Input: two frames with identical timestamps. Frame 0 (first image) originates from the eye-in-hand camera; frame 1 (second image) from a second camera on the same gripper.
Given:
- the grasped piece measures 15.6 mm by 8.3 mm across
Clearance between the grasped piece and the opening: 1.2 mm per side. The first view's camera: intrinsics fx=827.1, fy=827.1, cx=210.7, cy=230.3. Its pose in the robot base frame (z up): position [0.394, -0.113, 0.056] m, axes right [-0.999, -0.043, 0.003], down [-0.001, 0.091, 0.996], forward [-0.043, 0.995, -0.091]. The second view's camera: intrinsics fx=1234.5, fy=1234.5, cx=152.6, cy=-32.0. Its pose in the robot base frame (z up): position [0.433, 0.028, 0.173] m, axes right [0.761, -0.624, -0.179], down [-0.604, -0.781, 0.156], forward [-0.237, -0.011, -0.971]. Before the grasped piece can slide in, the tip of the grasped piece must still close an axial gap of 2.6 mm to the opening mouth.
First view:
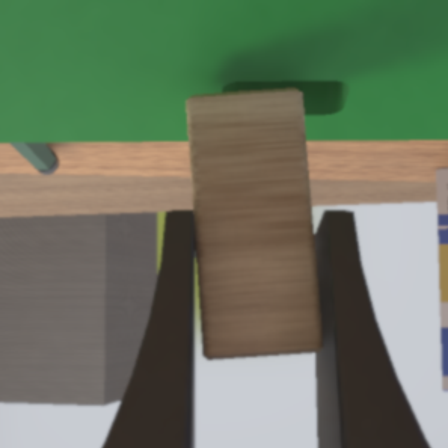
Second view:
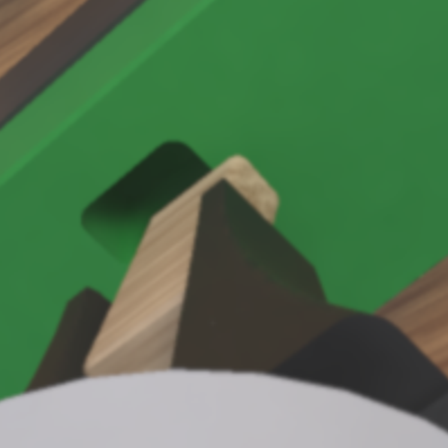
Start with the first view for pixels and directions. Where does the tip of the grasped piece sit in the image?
(243, 99)

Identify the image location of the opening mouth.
(284, 98)

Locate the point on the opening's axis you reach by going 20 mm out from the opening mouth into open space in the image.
(288, 231)

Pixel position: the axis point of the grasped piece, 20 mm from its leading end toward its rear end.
(253, 243)

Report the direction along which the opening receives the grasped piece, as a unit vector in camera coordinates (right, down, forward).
[0.00, -0.95, 0.31]

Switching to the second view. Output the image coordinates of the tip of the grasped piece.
(214, 210)

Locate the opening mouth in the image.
(151, 203)

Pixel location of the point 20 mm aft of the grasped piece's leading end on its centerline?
(187, 287)

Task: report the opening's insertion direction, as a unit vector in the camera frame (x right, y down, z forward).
[0.03, -0.32, 0.95]

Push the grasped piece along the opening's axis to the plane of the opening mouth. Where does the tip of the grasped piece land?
(214, 200)

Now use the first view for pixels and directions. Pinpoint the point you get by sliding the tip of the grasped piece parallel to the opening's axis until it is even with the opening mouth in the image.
(242, 82)

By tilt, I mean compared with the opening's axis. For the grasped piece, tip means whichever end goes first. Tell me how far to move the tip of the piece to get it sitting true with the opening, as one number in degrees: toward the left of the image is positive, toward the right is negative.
-3°

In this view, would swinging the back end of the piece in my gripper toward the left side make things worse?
No

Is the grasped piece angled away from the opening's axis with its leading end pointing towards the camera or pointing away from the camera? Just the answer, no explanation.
Towards

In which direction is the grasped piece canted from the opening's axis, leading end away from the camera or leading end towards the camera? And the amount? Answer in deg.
11 degrees towards

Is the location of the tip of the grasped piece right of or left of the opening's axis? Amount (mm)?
6 mm left

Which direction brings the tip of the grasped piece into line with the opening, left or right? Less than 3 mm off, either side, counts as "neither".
Right

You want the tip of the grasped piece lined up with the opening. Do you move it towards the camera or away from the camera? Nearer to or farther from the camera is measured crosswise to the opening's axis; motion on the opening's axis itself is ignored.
Away

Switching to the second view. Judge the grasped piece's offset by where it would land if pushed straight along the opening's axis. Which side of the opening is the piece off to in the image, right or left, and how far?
Right, 8 mm

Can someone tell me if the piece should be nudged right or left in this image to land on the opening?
It should be nudged left.

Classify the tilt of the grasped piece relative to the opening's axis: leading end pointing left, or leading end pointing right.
Right

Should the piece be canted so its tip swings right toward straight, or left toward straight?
Left
